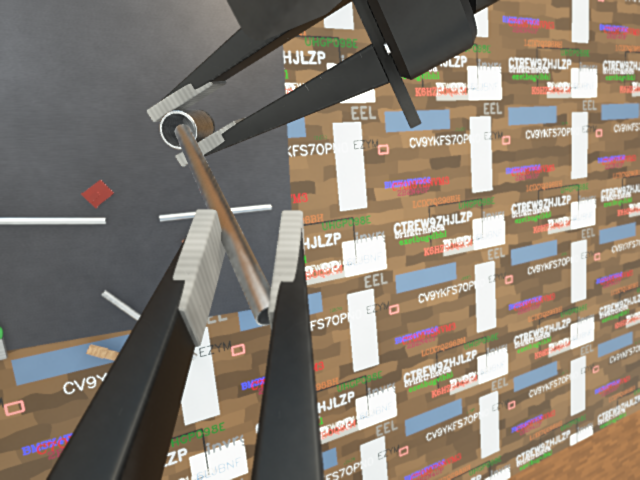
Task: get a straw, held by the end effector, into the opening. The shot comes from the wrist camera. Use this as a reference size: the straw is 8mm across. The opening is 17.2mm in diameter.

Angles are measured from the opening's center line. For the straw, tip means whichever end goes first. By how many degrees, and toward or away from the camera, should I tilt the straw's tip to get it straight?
25 degrees, toward the camera.
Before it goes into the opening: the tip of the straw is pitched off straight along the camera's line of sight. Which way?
Away from the lens
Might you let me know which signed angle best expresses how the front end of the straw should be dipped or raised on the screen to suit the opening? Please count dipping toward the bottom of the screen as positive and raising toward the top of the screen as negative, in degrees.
+25°
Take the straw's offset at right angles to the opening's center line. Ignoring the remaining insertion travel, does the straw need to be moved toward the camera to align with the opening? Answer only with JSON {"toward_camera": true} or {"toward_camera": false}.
{"toward_camera": false}
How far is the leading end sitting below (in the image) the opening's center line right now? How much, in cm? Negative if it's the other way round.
0.1
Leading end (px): (182, 131)
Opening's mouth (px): (178, 130)
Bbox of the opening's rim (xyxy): [161, 113, 194, 146]
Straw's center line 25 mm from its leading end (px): (193, 153)
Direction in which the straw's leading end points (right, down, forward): [-0.43, -0.58, 0.69]
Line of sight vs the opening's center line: 21°
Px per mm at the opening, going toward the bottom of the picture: 2.0
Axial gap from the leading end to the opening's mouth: 0.7 cm
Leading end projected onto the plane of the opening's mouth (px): (187, 130)
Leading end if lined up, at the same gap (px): (172, 131)
